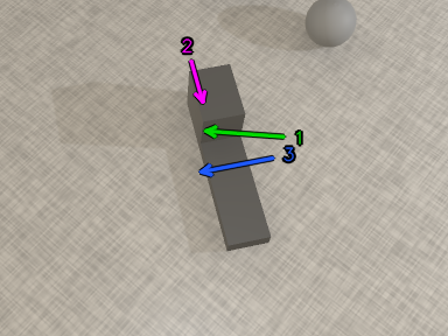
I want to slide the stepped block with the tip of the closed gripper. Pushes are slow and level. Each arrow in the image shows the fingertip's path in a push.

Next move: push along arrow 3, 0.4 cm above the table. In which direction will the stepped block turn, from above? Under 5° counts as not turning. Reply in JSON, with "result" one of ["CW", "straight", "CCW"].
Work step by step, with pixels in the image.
The push goes from [272, 158] to [201, 171].
In the image, it goes mostly left.
The center of mass is at [221, 136]. Projected to the push's height, it's at [219, 144].
The push's line passes below the center of mass.
Pushing left, below the center of mass, turns it clockwise.
Answer: {"result": "CW"}
